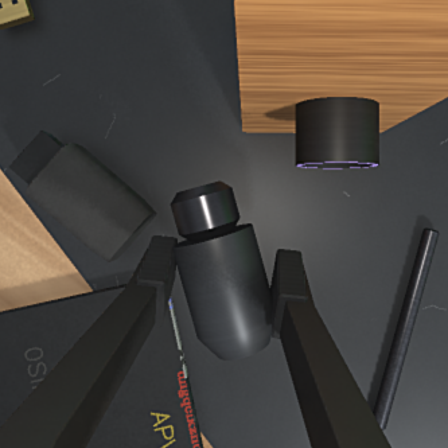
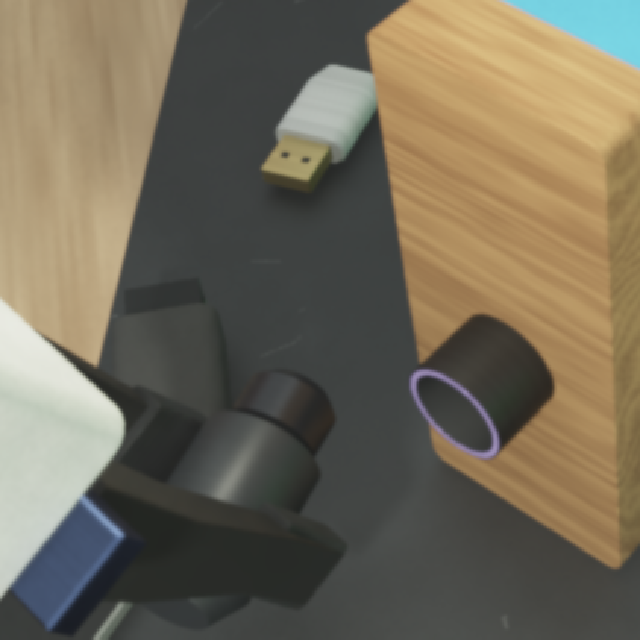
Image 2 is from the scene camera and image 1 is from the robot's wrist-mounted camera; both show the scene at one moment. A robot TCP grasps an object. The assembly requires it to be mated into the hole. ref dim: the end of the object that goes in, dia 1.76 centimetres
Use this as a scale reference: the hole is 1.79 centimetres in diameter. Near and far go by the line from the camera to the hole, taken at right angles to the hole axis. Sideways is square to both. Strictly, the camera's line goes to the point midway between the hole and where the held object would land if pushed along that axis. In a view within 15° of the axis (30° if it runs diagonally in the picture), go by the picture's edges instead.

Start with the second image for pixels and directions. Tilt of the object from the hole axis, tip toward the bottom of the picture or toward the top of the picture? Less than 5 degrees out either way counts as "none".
up
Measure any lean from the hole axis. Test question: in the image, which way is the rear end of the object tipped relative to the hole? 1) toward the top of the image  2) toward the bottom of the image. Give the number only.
2
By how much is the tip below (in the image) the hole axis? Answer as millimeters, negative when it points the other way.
-22.4
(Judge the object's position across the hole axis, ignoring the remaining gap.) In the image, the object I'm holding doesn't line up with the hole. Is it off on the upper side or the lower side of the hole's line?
upper
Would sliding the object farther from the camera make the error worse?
Yes
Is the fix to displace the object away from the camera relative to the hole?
No
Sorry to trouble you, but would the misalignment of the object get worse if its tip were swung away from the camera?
Yes
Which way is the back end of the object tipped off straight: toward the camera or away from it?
The back end is tipped toward the camera.
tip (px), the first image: [198, 186]
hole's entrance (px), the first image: [336, 165]
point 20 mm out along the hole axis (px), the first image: [336, 246]
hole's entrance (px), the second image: [454, 414]
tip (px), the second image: [299, 389]
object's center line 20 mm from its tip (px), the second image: [246, 477]
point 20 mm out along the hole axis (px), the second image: [376, 492]
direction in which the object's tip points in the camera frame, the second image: [0.34, -0.72, 0.61]
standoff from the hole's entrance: 4.8 mm
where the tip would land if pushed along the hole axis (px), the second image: [317, 373]
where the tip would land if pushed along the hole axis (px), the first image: [198, 169]
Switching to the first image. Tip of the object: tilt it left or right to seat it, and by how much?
Right by 15°
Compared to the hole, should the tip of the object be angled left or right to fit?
Right.
